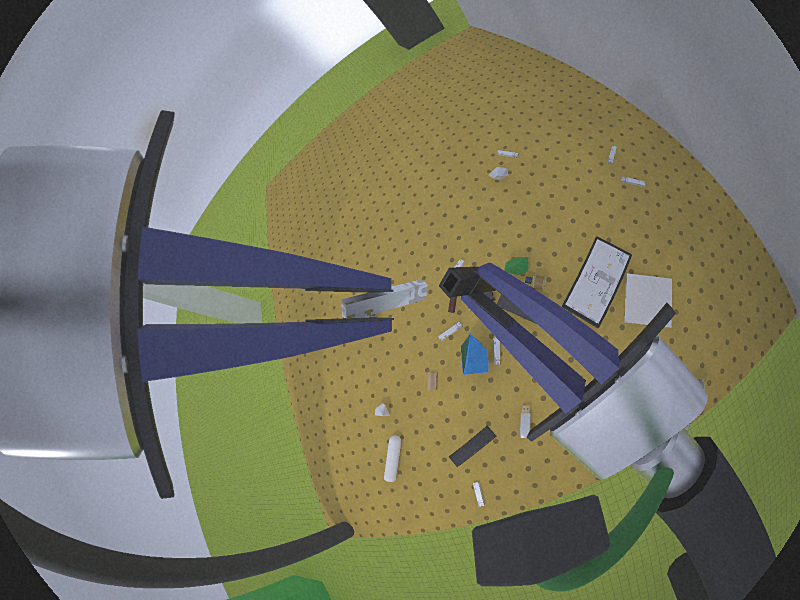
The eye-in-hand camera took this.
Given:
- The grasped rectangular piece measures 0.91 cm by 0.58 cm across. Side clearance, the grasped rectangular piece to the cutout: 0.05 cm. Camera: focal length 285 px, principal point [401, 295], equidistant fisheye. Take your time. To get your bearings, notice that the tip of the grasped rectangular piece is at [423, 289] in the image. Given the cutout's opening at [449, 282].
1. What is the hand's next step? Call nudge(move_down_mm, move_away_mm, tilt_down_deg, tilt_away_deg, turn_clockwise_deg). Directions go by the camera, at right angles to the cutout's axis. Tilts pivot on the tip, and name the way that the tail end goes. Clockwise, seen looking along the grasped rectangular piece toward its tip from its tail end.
nudge(-2.2, -0.3, -7, -8, 17)
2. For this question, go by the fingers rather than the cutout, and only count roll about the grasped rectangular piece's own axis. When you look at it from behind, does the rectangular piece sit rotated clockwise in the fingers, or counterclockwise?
clockwise
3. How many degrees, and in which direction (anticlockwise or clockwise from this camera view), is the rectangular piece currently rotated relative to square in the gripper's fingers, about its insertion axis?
28.6°, clockwise
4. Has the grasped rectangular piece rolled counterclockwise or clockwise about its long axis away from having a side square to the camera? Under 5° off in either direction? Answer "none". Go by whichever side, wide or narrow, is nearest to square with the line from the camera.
clockwise
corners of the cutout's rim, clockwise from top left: [449, 272], [457, 279], [449, 293], [442, 285]
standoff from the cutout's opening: 0.0209 m
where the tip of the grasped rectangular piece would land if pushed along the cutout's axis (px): [449, 286]
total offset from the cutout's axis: 0.0022 m
